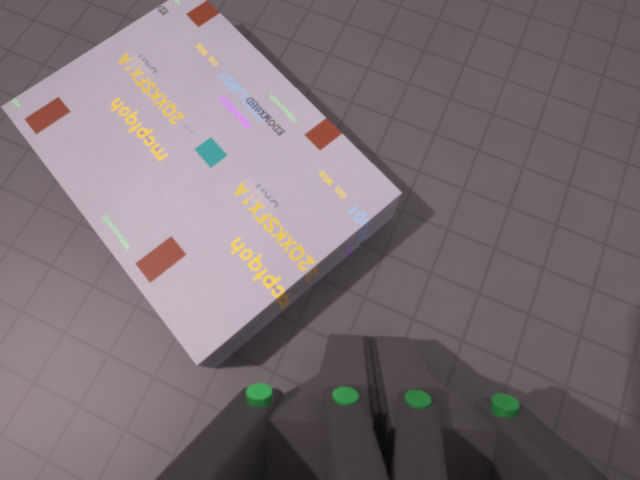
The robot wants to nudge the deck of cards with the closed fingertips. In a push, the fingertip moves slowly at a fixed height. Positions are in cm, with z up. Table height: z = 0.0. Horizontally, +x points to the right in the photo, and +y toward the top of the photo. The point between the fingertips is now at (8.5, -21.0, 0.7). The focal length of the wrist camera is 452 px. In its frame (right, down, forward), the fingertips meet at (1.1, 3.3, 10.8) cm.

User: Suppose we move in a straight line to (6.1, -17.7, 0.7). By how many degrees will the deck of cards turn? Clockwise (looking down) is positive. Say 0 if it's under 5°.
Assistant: 0
